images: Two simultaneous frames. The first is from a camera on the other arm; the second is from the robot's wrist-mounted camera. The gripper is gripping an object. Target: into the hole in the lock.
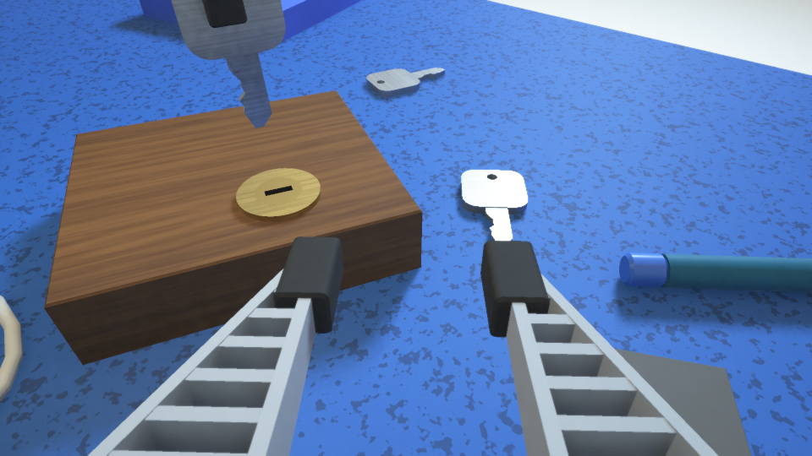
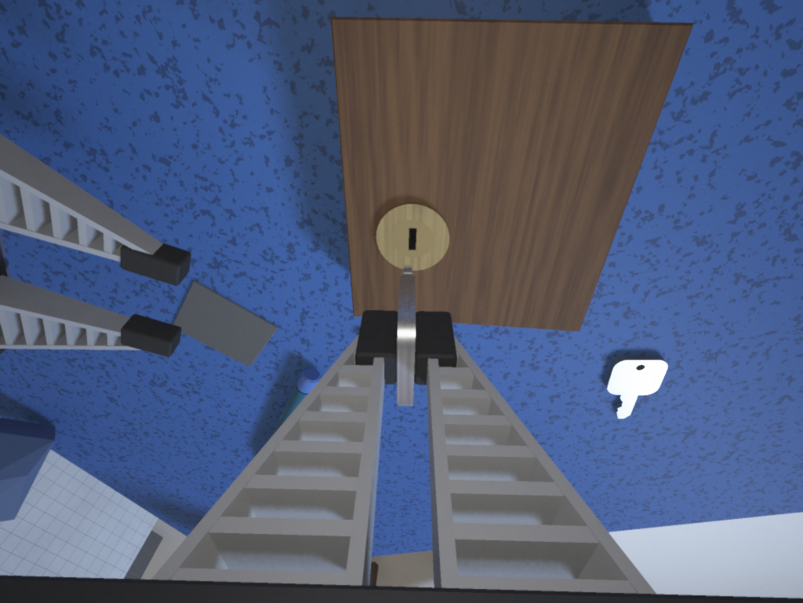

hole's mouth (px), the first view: (278, 190)
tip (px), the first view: (259, 125)
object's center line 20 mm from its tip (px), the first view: (239, 48)
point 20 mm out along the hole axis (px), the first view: (266, 129)
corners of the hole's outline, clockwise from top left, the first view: (264, 191), (291, 185), (293, 190), (265, 196)
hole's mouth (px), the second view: (412, 239)
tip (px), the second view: (407, 268)
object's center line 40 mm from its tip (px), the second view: (405, 369)
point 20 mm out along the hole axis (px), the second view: (407, 271)
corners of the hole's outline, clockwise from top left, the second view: (409, 227), (416, 228), (415, 250), (408, 249)
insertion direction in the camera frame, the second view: [0.09, -0.58, 0.81]
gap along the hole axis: 21 mm
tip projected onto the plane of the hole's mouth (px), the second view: (412, 234)
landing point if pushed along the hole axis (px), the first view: (272, 191)
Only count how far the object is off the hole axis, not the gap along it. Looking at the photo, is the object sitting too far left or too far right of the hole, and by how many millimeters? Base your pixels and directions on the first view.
Too far left, 2 mm
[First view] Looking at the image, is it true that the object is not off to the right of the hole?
Yes
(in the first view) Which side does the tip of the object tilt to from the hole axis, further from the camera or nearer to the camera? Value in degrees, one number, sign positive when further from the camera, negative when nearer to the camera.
-4
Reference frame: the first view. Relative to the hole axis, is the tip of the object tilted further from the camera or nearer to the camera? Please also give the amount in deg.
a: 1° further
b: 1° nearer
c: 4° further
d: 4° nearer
d
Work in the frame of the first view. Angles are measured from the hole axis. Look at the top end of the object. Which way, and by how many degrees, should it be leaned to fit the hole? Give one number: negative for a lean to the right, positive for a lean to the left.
-2°
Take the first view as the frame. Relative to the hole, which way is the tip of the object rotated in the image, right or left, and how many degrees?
Right, 2 degrees
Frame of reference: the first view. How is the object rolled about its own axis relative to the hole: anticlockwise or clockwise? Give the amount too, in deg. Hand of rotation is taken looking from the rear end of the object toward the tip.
0°
